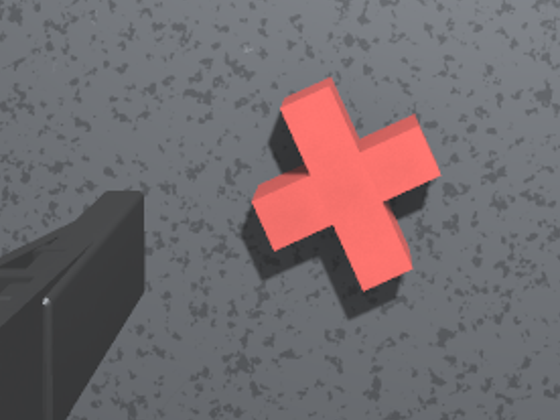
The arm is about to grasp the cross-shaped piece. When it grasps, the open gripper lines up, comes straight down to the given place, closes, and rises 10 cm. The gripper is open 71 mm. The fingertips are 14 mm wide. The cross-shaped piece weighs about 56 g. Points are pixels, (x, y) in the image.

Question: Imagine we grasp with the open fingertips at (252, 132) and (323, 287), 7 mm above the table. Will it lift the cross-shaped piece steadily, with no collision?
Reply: Yes
